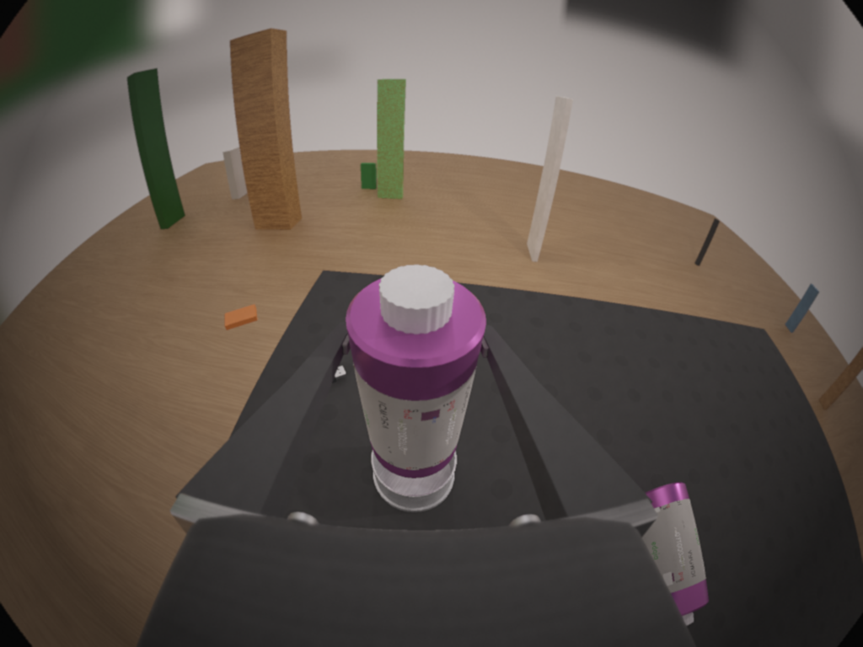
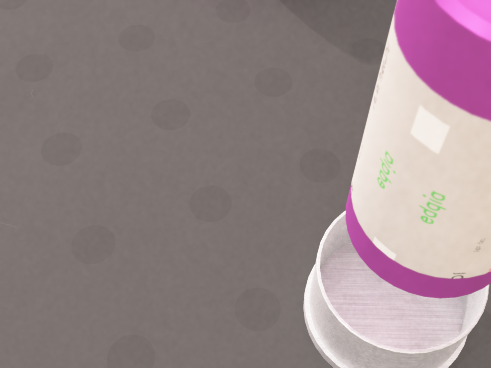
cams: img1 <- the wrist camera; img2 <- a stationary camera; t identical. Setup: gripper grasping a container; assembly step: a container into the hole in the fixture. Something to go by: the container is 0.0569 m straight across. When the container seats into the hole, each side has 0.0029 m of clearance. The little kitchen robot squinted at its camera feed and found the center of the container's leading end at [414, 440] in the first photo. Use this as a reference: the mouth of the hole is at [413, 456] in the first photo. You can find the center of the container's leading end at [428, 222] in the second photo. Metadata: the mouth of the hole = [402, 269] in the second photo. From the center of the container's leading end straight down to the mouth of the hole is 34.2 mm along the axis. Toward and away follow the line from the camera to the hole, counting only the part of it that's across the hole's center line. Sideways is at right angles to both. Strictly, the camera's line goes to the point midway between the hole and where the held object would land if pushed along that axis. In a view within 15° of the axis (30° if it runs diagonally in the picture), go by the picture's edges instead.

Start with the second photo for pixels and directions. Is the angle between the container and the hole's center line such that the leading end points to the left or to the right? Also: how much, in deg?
0.0°

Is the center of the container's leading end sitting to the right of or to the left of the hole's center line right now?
Right

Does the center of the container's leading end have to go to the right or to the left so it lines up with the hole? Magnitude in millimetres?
Left, 1.4 mm

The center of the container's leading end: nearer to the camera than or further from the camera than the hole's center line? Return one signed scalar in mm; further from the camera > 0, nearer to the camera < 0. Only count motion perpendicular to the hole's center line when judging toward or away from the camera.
2.3

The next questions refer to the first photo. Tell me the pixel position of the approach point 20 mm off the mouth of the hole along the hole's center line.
[413, 445]

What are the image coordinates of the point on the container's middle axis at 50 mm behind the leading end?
[414, 399]

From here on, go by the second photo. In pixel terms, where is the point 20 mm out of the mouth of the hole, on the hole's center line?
[413, 245]

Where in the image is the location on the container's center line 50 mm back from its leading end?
[468, 136]

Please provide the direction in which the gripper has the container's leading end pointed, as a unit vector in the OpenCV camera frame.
[-0.01, 0.53, 0.85]

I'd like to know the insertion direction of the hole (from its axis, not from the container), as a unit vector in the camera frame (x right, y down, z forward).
[-0.01, 0.53, 0.85]

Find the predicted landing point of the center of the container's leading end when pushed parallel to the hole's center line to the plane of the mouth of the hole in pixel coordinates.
[408, 266]

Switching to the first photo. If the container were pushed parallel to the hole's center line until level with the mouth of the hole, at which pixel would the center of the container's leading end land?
[413, 459]

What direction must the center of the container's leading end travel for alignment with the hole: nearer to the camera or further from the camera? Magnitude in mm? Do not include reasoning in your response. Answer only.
Further, 2.7 mm

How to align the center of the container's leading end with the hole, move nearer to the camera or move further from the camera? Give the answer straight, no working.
Further
